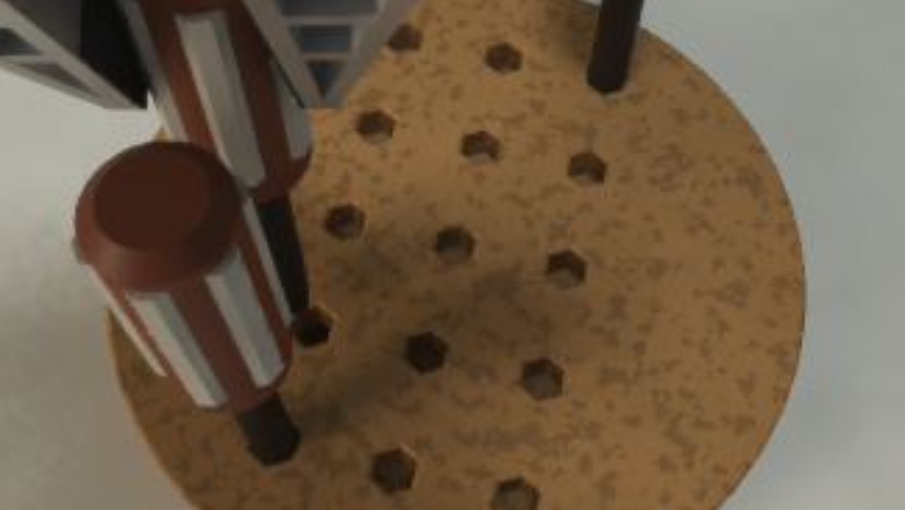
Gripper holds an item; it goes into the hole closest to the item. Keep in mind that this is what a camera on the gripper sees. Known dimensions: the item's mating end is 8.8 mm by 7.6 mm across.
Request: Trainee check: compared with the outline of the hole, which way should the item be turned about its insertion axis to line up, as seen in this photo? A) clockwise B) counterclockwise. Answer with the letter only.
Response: A
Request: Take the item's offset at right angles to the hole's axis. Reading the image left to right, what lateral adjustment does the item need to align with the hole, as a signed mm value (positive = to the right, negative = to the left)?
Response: +2.6 mm
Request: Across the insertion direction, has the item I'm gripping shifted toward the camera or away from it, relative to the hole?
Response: It has shifted away from the camera.
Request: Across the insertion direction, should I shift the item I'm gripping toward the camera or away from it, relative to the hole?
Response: I should shift it toward the camera.
